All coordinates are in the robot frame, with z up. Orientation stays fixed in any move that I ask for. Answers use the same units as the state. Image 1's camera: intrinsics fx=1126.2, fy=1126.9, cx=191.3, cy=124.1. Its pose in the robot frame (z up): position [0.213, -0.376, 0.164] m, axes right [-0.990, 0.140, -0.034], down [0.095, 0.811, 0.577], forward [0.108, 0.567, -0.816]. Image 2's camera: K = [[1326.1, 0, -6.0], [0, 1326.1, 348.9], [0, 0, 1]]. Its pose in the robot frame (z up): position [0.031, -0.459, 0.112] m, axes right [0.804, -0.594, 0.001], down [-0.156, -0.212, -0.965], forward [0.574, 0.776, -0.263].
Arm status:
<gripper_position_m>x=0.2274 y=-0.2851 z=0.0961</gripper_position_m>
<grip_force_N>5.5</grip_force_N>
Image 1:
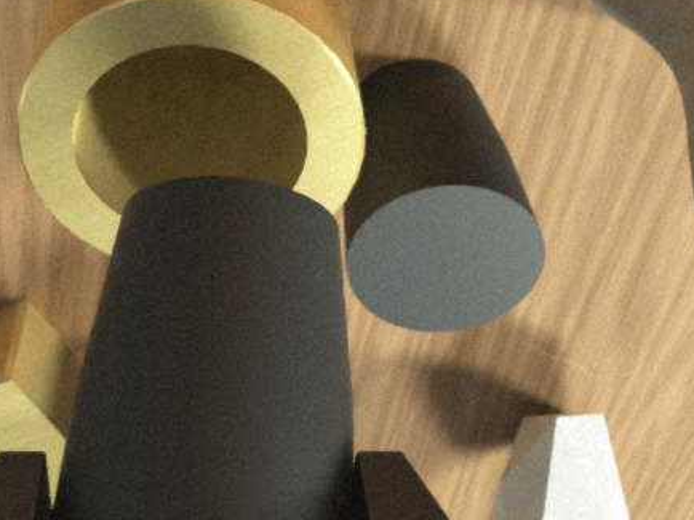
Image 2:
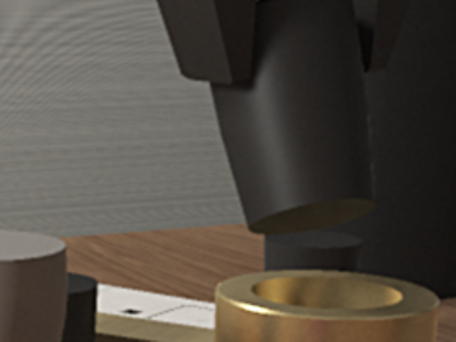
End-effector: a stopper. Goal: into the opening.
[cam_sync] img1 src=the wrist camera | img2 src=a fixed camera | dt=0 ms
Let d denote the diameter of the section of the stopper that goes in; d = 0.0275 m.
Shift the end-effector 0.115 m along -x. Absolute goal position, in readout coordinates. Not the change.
x=0.1124 y=-0.2851 z=0.0961
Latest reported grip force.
5.5 N
